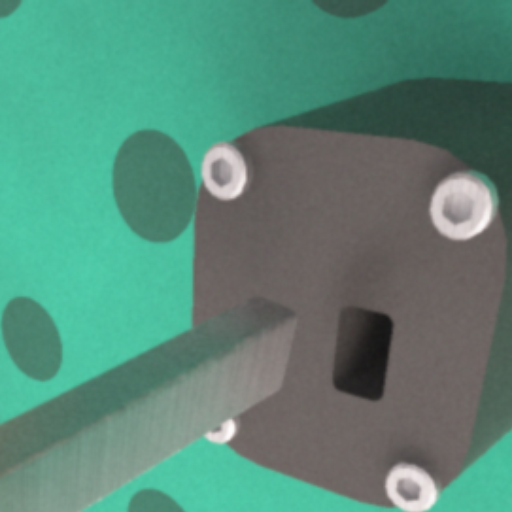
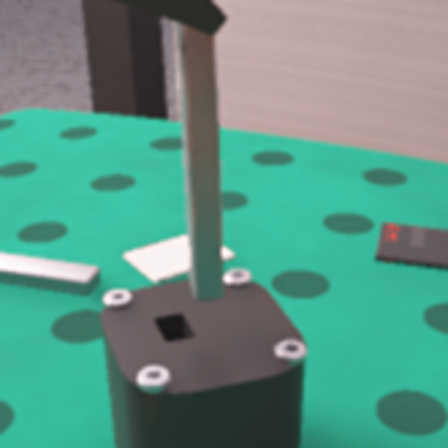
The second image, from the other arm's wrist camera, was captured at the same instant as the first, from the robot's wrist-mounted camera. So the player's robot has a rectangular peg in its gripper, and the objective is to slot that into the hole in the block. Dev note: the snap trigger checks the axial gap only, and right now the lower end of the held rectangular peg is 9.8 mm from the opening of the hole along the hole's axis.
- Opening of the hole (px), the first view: (361, 354)
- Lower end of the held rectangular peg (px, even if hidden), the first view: (270, 341)
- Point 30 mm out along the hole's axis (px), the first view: (214, 448)
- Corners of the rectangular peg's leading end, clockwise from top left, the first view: (260, 299), (295, 314), (279, 383), (246, 367)
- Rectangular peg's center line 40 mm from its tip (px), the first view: (28, 477)
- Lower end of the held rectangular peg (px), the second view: (206, 290)
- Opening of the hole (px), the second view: (174, 327)
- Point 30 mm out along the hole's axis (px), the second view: (166, 203)
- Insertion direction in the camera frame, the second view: [0.09, 0.80, 0.59]
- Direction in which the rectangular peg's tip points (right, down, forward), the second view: [0.09, 0.80, 0.59]
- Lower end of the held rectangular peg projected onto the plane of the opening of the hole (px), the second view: (207, 329)
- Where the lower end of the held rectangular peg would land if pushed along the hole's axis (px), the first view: (314, 316)

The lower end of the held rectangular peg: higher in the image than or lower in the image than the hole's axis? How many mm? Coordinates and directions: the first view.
Higher, 6.9 mm

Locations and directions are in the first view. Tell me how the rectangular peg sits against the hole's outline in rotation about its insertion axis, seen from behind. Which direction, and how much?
Clockwise, 9 degrees

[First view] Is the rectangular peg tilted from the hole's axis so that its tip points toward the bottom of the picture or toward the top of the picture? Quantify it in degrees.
0 degrees

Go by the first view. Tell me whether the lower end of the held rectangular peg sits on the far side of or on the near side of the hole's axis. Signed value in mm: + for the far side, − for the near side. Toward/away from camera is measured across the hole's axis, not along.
3.2

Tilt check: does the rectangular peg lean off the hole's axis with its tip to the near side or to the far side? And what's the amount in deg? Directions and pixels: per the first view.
0 degrees
